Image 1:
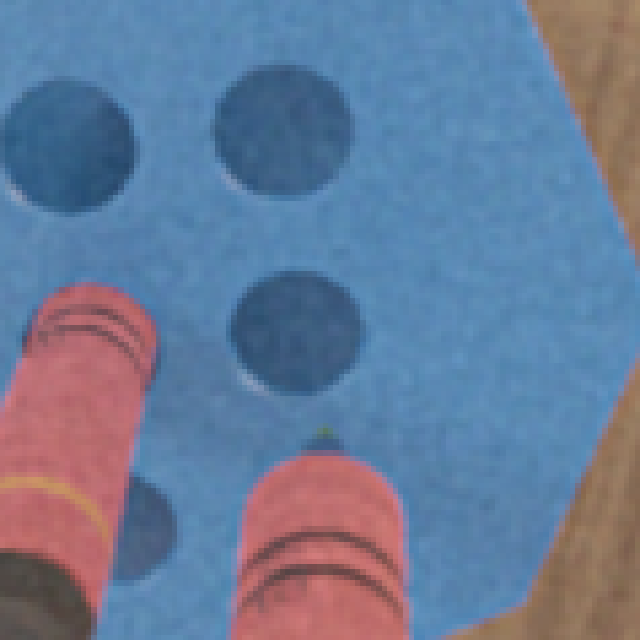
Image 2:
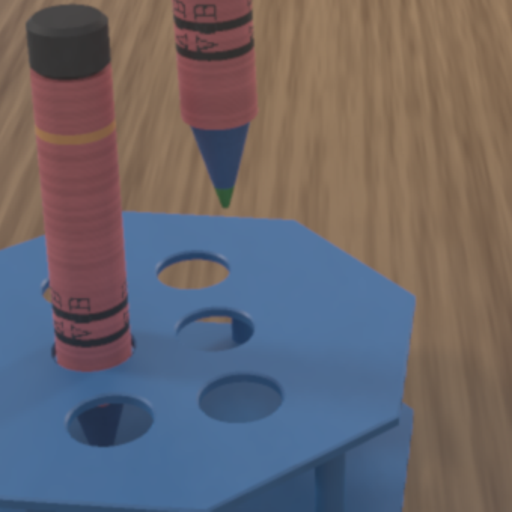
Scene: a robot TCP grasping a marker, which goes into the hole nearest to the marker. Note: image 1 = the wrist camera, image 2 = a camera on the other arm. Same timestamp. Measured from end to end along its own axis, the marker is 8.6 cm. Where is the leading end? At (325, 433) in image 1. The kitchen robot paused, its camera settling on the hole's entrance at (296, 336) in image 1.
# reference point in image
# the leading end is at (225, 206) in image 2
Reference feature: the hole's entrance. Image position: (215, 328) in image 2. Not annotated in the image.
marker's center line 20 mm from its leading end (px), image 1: (322, 542)
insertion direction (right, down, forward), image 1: [0.00, -0.51, 0.86]
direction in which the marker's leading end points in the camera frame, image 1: [0.02, -0.51, 0.86]
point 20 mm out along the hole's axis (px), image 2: (210, 228)
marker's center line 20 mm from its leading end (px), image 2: (218, 99)
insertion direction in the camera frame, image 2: [-0.01, 0.92, 0.40]
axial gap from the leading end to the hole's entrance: 23.7 mm
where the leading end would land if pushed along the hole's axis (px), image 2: (230, 325)
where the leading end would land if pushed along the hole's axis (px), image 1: (323, 334)

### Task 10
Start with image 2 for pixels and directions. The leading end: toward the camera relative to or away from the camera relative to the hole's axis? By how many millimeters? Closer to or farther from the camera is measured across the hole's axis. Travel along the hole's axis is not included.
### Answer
0.5 mm away

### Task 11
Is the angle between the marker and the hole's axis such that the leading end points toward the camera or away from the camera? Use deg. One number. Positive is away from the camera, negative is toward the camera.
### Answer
+0.2

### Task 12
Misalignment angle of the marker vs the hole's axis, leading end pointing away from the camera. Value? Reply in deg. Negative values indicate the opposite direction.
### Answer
+0.2

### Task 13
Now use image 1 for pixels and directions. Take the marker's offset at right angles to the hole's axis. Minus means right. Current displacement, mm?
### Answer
-2.7 mm

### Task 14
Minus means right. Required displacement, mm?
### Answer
2.7 mm
